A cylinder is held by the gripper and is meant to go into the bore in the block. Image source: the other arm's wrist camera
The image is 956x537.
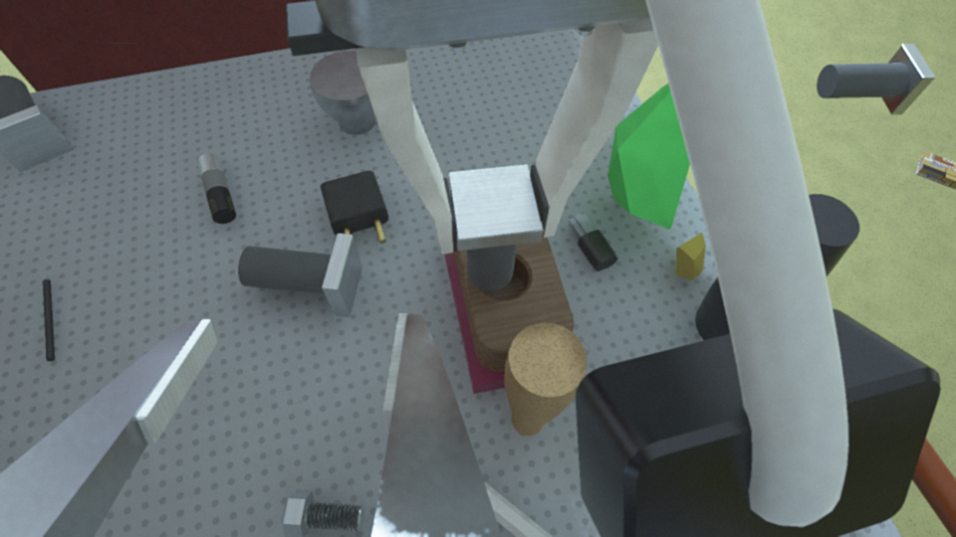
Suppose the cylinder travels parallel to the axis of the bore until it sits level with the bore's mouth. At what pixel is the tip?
(489, 278)
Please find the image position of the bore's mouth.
(503, 275)
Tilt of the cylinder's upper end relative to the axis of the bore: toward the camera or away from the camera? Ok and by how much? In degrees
0.9 degrees toward
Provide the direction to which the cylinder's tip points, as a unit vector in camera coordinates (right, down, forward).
[-0.01, 0.49, 0.87]
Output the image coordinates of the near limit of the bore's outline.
(501, 297)
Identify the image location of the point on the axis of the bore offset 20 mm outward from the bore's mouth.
(505, 255)
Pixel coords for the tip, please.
(489, 270)
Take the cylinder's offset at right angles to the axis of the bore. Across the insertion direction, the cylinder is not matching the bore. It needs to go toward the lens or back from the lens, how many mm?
Back from the lens, 2.5 mm.
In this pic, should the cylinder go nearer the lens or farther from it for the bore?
Farther
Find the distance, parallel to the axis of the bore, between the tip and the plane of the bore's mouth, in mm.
7.9 mm
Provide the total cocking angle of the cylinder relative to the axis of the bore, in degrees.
0.9
